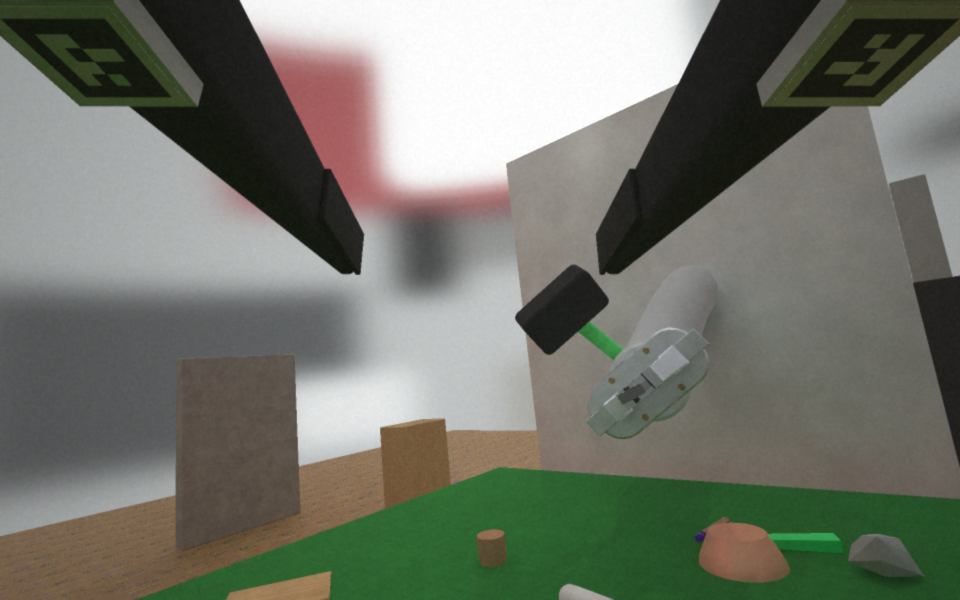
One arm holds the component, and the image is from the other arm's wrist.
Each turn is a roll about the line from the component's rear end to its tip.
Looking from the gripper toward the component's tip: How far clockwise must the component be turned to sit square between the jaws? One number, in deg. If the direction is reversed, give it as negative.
11
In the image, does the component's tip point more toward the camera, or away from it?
Toward
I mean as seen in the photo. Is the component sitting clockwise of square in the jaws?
Yes
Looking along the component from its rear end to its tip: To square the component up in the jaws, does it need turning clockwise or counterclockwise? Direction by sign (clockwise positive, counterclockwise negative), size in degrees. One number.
11
